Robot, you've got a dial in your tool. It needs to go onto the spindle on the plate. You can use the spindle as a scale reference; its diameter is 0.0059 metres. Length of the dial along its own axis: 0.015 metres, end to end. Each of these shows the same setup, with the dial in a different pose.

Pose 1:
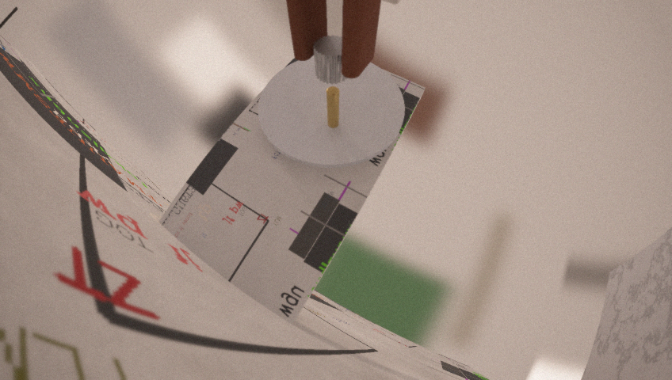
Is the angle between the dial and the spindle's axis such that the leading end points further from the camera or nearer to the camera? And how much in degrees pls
0.0°
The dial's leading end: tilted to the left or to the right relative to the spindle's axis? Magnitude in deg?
0.0°
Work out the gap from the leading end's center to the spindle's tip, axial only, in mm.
11

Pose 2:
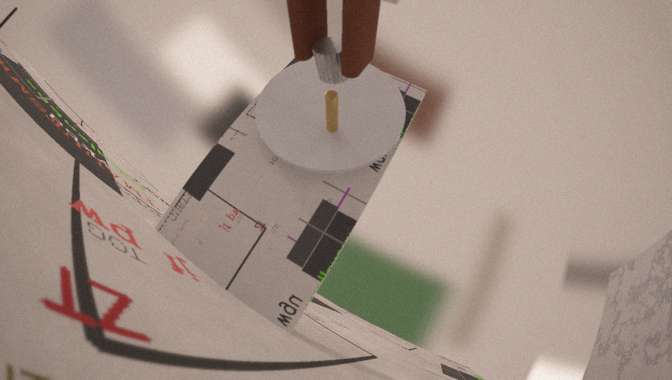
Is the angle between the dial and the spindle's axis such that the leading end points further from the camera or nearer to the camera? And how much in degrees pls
4.3° nearer
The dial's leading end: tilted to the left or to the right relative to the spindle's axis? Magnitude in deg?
7.9° right
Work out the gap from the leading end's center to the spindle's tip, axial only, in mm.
9

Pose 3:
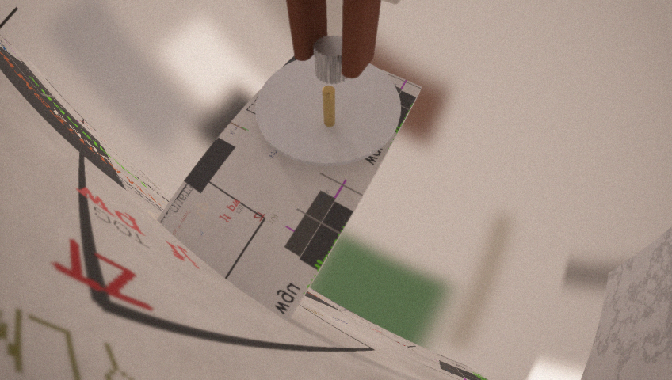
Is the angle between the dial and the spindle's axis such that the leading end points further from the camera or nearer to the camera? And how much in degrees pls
0.1° further
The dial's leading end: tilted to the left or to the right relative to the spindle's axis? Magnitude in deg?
0.0°
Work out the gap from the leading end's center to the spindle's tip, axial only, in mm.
11
